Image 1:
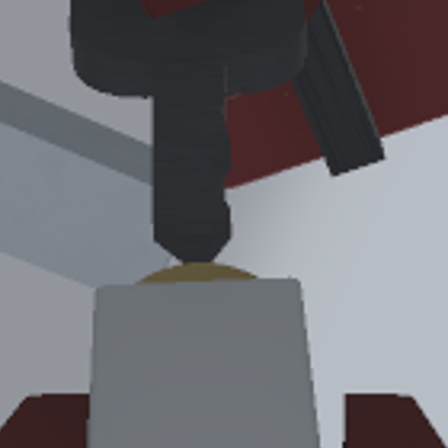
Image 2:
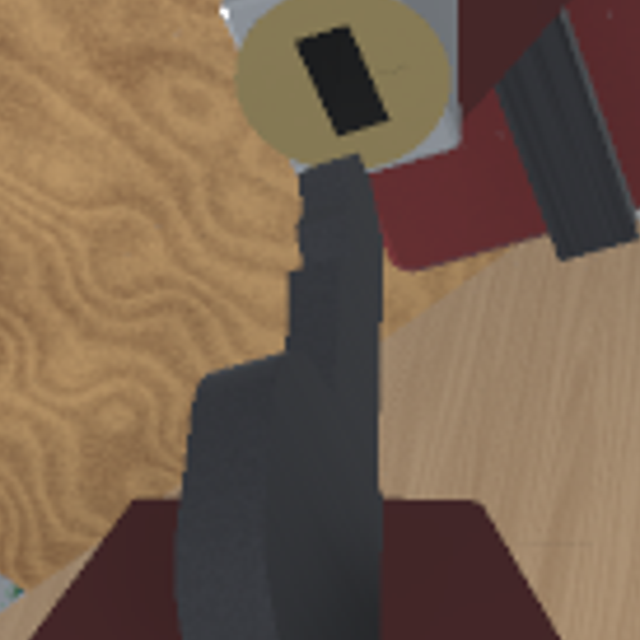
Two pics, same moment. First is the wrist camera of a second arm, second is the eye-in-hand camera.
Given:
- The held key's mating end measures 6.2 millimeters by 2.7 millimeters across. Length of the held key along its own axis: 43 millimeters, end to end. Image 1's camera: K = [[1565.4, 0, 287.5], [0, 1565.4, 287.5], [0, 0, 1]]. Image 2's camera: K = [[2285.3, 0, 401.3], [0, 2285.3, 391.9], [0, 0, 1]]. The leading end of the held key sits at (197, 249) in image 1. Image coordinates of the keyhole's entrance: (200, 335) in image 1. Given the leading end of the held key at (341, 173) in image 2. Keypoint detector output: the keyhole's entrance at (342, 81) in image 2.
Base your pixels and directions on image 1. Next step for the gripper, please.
It's lined up and straight, so push it straight in.
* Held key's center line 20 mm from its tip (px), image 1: (190, 99)
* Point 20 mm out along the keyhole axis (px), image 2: (331, 298)
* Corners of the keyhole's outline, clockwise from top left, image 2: (293, 40), (348, 23), (390, 120), (337, 136)
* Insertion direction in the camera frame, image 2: [0.01, -0.64, 0.76]
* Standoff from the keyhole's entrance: 9.2 mm
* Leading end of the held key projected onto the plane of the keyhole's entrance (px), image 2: (345, 80)
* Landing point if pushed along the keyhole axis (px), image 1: (200, 333)
